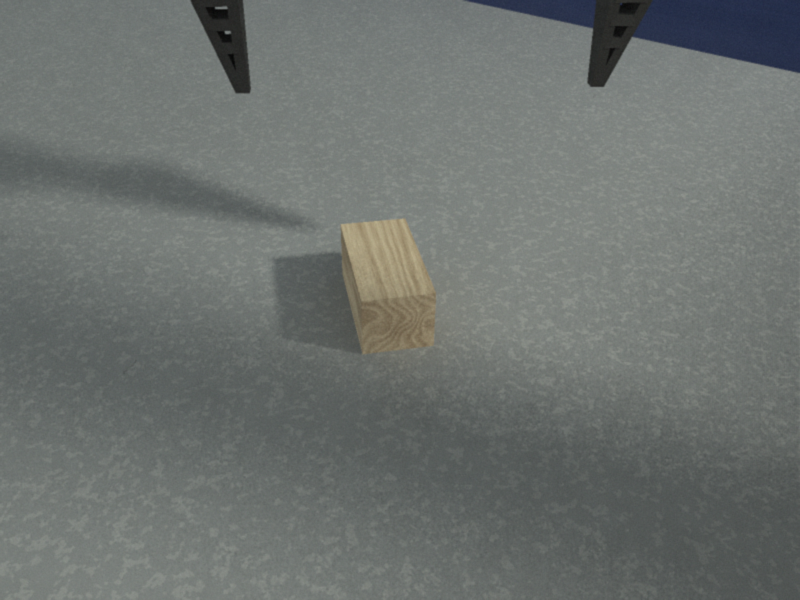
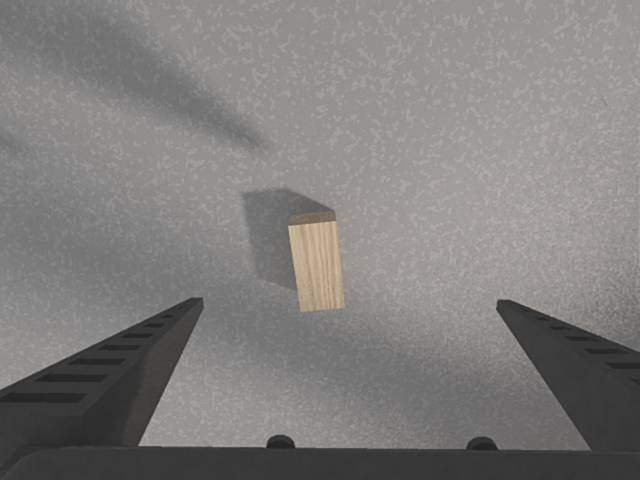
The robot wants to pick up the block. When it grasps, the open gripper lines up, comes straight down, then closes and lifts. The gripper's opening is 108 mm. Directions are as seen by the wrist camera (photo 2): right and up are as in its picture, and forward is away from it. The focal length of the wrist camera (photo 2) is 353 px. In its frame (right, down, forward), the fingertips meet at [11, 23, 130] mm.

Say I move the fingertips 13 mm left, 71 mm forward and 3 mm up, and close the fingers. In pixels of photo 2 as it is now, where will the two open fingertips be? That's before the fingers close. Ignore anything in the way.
[222, 274] and [411, 275]

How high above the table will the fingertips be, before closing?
10 mm

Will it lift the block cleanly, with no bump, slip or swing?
Yes.

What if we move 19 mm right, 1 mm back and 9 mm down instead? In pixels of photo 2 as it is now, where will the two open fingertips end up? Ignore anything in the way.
[253, 327] and [550, 329]

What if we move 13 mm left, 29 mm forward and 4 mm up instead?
[196, 281] and [435, 282]

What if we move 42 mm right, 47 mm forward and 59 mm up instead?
[317, 168] and [532, 169]

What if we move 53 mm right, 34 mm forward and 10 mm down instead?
[341, 310] and [574, 311]

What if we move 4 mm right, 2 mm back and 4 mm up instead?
[211, 291] and [509, 293]
